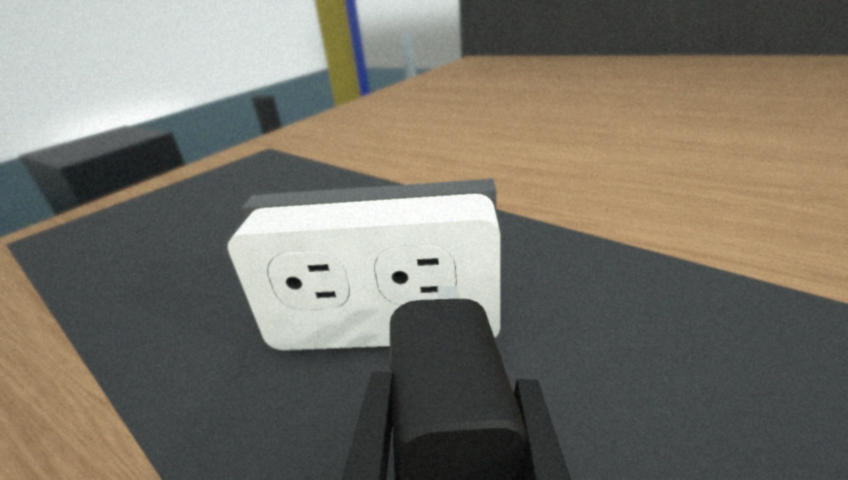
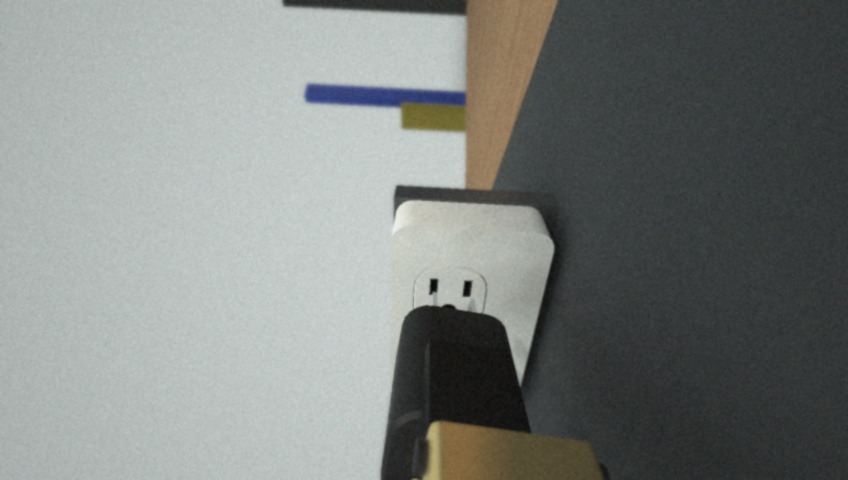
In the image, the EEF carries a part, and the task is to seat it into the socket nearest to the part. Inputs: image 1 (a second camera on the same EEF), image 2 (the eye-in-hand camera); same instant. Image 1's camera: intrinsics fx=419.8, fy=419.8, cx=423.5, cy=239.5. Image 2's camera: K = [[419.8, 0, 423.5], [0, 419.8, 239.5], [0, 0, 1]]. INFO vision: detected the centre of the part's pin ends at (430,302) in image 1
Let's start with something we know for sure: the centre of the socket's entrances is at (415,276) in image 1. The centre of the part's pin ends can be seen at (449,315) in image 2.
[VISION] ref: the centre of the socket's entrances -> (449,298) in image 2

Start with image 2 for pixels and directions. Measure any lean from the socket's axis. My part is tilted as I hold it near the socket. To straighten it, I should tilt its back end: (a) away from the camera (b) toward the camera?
a
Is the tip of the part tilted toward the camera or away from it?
away
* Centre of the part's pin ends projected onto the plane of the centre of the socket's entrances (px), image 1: (431,273)
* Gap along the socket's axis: 16.2 mm
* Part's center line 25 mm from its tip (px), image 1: (440,358)
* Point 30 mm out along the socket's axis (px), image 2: (451,358)
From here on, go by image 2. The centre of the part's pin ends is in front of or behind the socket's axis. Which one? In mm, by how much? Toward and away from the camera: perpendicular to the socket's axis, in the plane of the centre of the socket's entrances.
6.1 mm in front
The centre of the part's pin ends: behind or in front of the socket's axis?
In front
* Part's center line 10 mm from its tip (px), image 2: (449,333)
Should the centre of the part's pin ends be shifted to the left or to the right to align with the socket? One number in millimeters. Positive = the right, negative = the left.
0.3
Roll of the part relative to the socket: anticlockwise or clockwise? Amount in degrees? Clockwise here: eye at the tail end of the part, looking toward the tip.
7° clockwise
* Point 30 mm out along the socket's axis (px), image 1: (410,334)
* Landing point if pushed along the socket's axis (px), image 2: (448,285)
